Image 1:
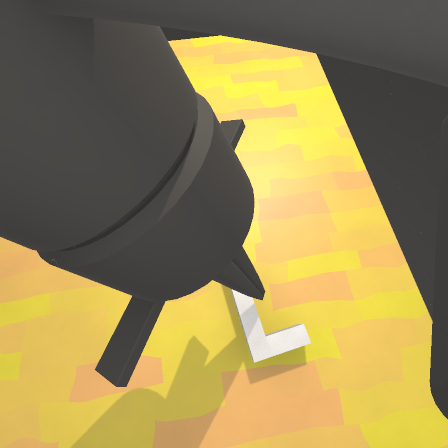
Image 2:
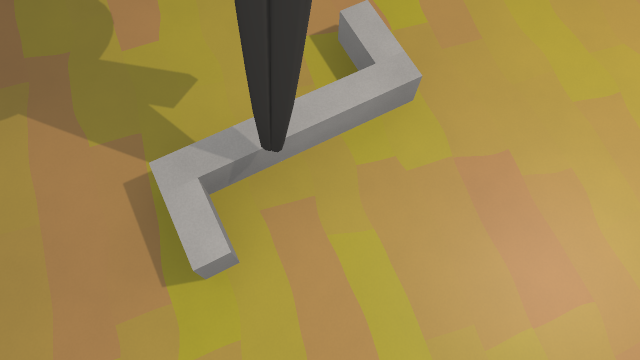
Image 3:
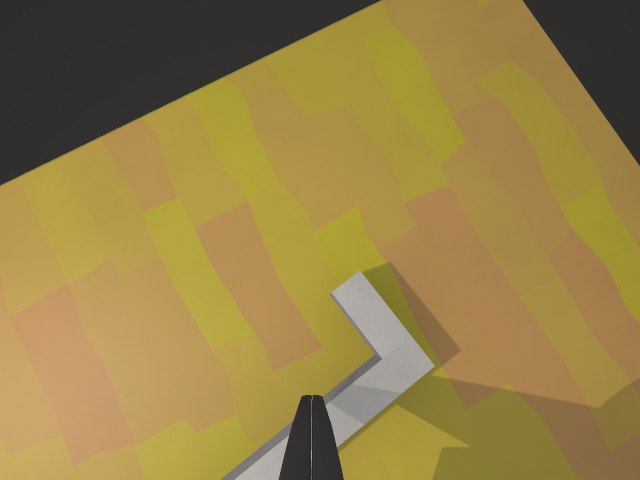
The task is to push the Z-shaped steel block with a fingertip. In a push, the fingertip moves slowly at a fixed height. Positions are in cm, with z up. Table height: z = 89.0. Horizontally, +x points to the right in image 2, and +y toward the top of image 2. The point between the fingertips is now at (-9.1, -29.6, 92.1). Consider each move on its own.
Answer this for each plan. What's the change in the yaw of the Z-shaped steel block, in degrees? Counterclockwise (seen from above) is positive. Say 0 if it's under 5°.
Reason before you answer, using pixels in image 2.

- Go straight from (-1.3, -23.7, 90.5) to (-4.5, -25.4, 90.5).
Center of mass: (293, 128)
Path: (442, 53) to (377, 82)
Looking along the push, its line passes 0.1 cm right of the center of mass.
That leaves almost no lever to turn it.
Answer: 0

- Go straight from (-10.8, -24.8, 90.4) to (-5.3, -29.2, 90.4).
Center of mass: (293, 128)
Path: (243, 73) to (363, 158)
Looking along the push, its line passes 0.7 cm left of the center of mass.
Pushing on the left turns it clockwise.
Answer: -28

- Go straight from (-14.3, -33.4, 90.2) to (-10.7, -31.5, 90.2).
Center of mass: (293, 128)
Path: (141, 253) to (236, 208)
Looking along the push, its line passes 2.4 cm right of the center of mass.
Pushing on the right turns it counterclockwise.
Answer: 7
